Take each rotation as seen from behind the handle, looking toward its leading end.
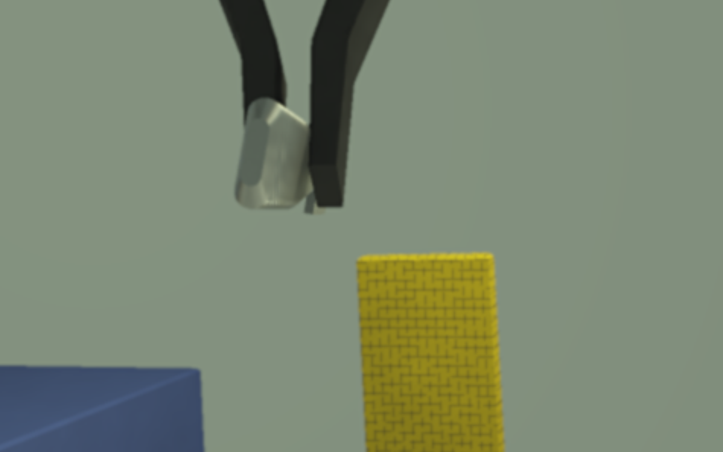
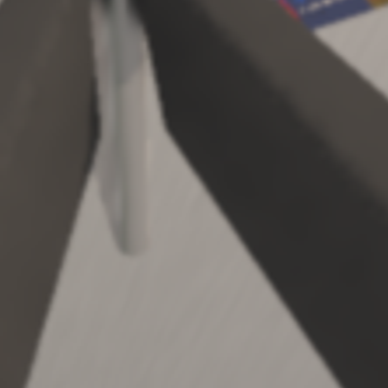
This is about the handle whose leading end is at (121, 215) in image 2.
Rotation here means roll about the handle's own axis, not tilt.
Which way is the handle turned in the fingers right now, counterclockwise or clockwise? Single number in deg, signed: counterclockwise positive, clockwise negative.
10
